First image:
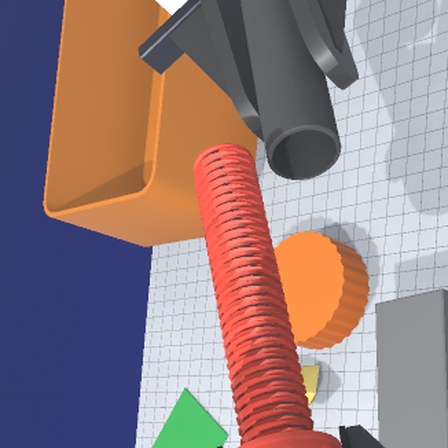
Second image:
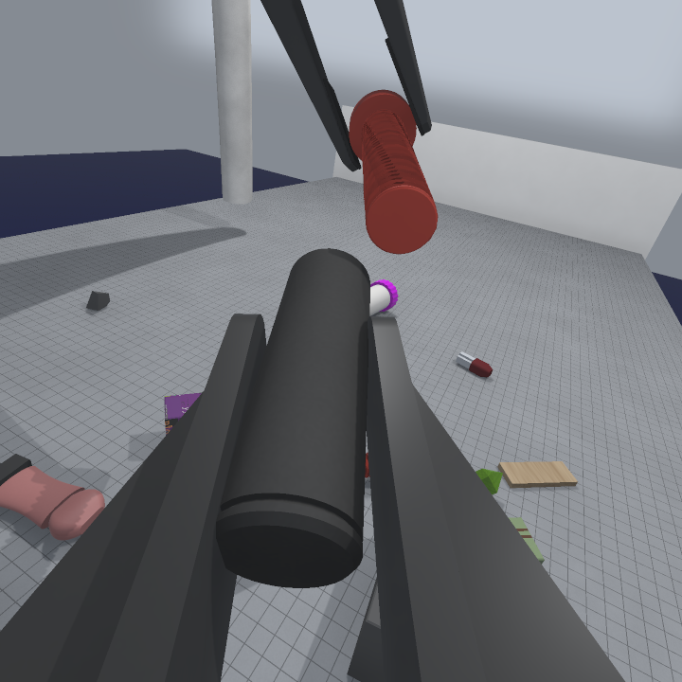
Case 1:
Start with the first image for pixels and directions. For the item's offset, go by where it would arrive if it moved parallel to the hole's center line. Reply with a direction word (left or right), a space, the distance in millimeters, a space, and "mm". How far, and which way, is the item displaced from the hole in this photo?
left 20.6 mm
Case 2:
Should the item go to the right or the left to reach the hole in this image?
The right
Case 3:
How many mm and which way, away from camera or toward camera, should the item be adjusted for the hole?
4.9 mm away from the camera.
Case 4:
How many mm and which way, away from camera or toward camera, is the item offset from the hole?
4.9 mm toward the camera.
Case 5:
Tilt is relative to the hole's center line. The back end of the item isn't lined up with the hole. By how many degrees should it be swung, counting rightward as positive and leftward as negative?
-3°
